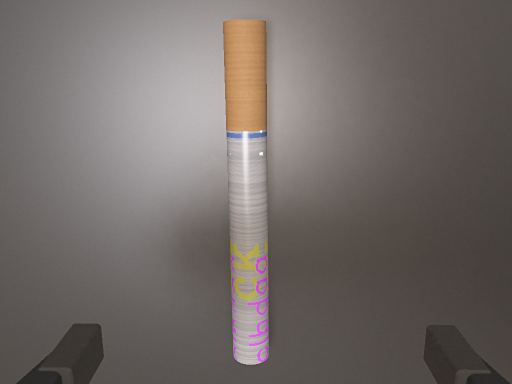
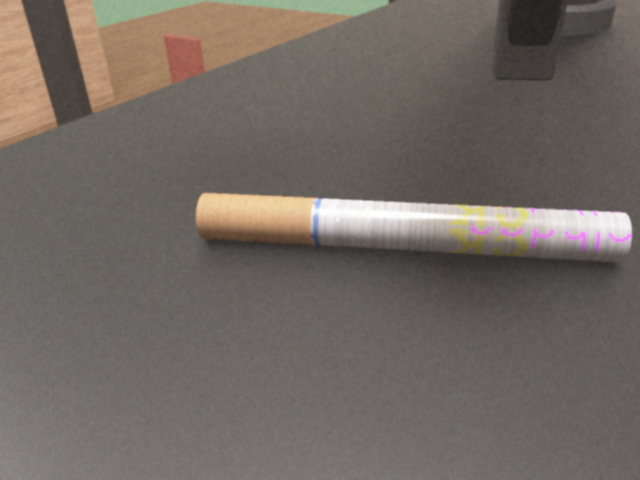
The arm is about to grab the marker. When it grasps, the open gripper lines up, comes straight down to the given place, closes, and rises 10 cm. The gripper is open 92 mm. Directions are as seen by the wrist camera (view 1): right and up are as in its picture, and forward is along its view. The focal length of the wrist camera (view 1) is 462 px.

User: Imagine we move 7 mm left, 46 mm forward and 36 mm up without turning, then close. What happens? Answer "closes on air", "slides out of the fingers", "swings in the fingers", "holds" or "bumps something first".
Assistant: closes on air

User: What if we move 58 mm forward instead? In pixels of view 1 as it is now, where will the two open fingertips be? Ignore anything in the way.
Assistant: (149, 295) and (372, 296)

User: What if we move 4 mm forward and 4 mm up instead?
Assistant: (107, 323) and (419, 325)

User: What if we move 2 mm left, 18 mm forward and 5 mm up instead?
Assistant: (114, 308) and (396, 309)

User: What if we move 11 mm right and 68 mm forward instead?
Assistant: (180, 290) and (392, 291)

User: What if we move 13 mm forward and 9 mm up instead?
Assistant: (116, 298) and (409, 299)

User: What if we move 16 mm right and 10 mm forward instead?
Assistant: (166, 330) and (466, 332)
